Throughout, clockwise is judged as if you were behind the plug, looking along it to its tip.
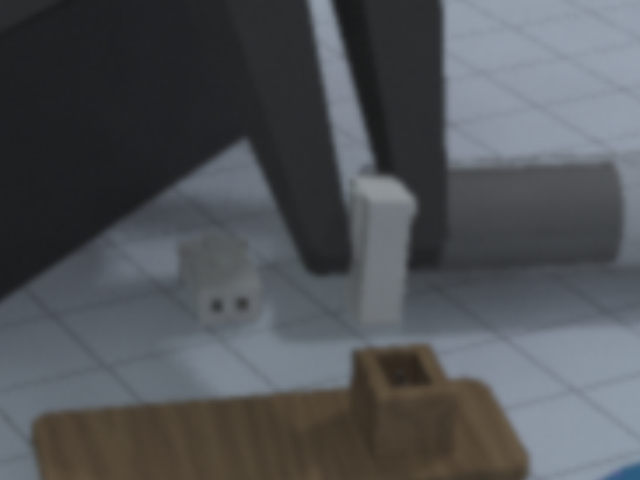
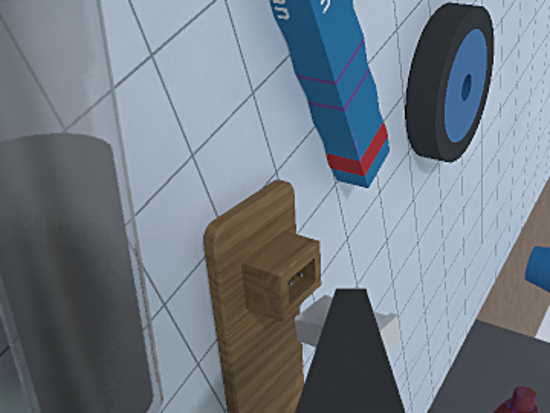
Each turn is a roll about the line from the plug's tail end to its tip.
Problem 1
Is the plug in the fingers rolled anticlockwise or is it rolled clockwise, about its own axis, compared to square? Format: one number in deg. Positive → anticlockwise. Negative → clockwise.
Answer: 0
